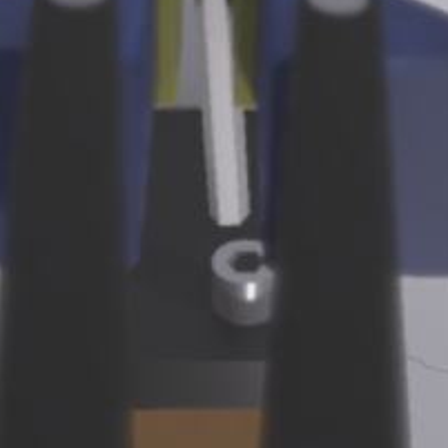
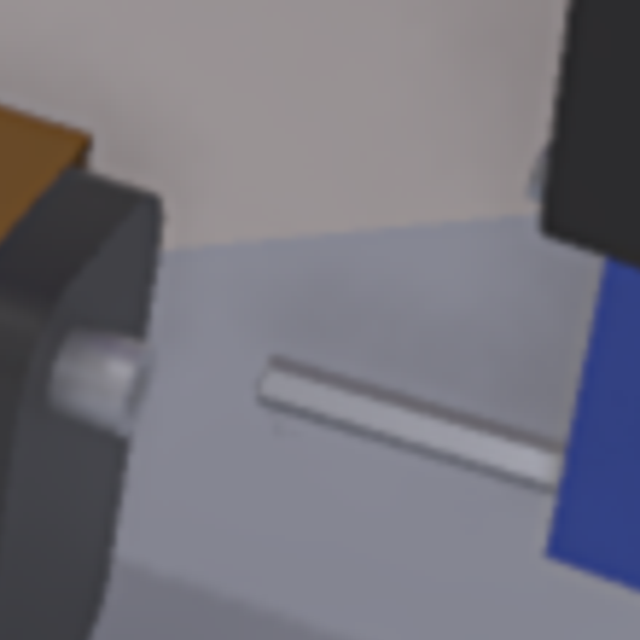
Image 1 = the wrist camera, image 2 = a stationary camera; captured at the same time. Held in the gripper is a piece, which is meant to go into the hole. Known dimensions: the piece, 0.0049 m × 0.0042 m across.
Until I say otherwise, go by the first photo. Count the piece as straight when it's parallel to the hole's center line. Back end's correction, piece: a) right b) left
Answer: a
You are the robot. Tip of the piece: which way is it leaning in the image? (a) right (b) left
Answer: a
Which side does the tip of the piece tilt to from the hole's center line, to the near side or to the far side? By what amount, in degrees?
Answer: 0°
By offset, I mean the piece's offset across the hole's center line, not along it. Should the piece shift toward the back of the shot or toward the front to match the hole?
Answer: Toward the back
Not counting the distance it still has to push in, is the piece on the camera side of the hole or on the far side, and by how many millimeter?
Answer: On the camera side, 4.3 mm.
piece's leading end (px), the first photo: (229, 215)
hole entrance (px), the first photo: (245, 261)
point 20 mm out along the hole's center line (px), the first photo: (245, 133)
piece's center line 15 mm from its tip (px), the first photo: (222, 114)
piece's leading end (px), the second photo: (263, 379)
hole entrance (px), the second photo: (137, 391)
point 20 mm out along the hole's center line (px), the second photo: (347, 462)
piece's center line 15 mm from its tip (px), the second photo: (426, 428)
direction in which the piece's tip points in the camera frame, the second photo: [-0.88, -0.28, 0.38]
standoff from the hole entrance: 10.7 mm
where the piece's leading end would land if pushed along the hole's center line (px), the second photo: (152, 341)
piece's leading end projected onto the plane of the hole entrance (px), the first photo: (230, 283)
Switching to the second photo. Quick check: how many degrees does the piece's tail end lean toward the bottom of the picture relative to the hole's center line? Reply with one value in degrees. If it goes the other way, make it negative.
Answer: -2
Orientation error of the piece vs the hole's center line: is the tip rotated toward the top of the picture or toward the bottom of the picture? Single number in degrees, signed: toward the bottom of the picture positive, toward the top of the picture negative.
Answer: 2
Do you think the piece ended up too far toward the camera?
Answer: Yes
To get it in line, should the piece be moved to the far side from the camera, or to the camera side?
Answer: To the far side from the camera, 0.8 mm.
